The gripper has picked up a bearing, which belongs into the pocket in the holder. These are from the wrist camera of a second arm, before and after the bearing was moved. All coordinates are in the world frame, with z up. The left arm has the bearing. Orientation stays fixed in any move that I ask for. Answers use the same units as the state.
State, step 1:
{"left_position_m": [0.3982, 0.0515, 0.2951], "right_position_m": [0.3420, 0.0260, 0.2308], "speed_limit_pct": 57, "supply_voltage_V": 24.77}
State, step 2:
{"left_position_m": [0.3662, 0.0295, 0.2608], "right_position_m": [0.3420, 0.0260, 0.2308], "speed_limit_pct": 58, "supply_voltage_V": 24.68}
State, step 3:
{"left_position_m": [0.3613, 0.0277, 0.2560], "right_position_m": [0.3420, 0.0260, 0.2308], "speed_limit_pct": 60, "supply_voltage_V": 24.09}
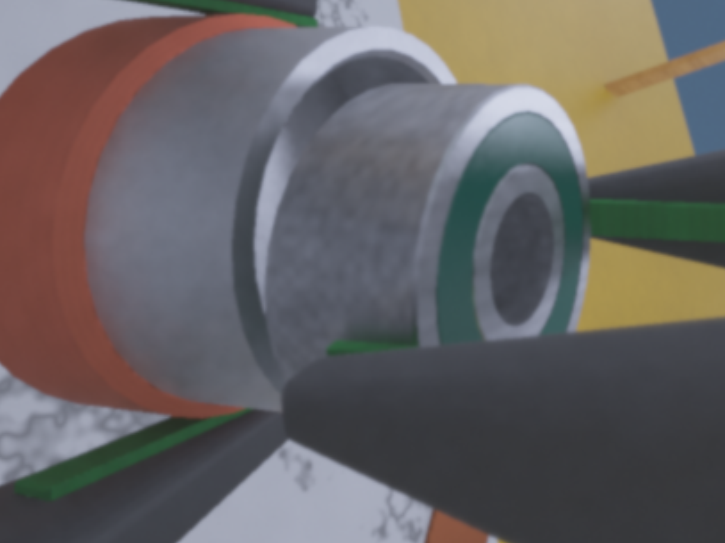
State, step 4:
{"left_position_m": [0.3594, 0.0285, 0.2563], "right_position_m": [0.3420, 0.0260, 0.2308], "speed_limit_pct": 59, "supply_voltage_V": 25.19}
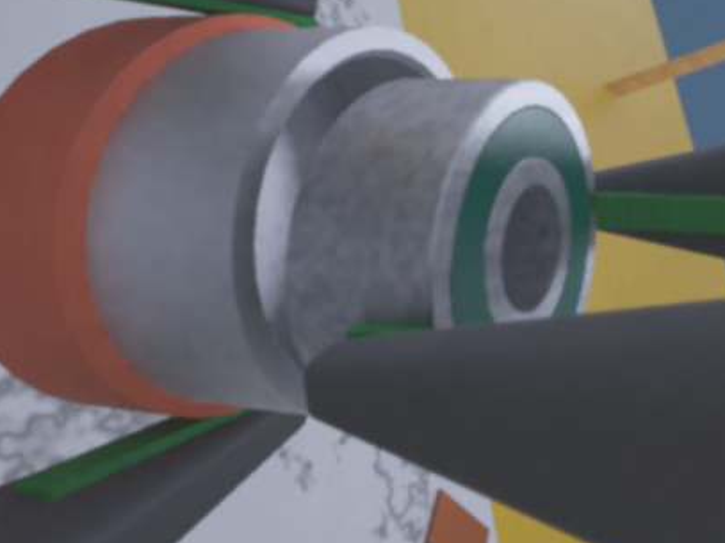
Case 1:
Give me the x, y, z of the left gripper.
[0.3594, 0.0285, 0.2563]
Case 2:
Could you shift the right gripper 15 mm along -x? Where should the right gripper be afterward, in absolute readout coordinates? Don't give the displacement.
[0.3270, 0.0260, 0.2308]
